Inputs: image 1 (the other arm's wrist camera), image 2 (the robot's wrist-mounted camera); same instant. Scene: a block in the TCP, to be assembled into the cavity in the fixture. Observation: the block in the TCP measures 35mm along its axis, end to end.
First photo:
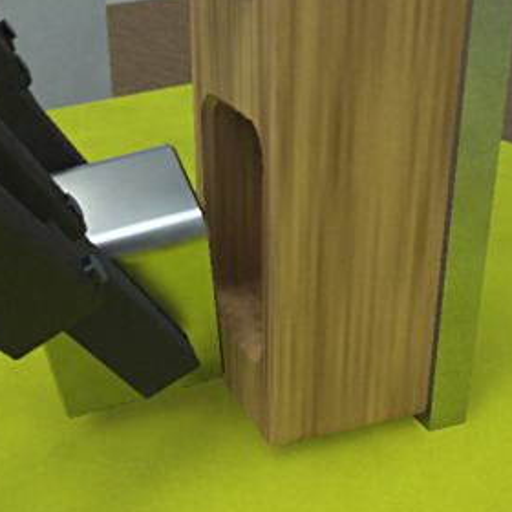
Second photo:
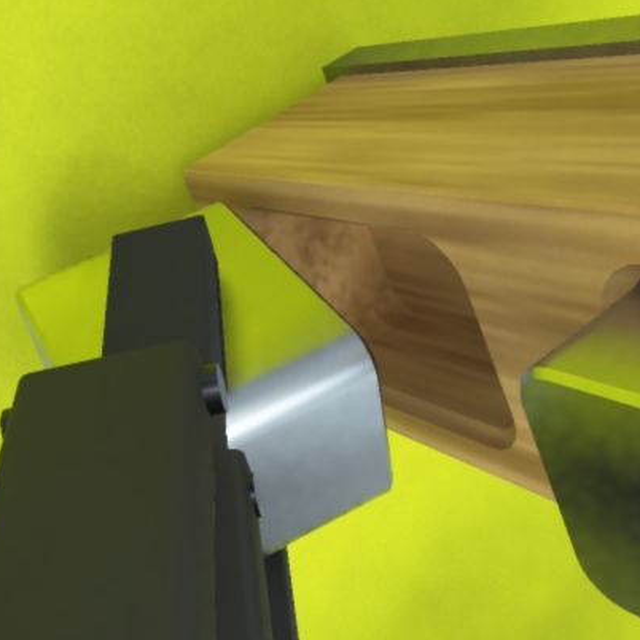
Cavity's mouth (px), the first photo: (230, 227)
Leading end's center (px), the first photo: (199, 263)
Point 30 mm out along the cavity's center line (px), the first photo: (91, 250)
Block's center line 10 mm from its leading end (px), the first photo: (153, 275)
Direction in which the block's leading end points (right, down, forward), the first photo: [0.96, -0.26, 0.07]
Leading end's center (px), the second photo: (301, 336)
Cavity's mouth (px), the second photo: (364, 318)
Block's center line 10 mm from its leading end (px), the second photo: (242, 364)
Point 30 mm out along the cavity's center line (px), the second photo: (200, 433)
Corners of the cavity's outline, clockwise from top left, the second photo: (243, 215), (440, 247), (514, 447), (311, 367)
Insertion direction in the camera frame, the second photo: [0.79, -0.52, 0.31]
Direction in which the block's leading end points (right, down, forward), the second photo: [0.89, -0.41, 0.21]
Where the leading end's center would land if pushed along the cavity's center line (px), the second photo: (337, 311)
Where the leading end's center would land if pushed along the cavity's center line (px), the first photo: (231, 257)

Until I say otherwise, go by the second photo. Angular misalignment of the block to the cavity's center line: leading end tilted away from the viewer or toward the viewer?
Toward

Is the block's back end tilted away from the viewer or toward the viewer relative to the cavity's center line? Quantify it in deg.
4.9° away

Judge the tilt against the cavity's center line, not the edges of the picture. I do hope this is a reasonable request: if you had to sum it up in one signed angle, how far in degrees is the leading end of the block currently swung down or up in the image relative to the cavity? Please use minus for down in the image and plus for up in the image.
-8.7°

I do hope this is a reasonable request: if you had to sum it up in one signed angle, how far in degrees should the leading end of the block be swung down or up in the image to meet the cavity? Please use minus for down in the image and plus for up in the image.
+8.7°

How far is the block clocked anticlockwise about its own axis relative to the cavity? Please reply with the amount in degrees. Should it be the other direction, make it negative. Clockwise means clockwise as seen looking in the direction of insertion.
-18.0

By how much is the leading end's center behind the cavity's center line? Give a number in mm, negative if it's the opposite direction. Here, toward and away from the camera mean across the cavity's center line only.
6.2
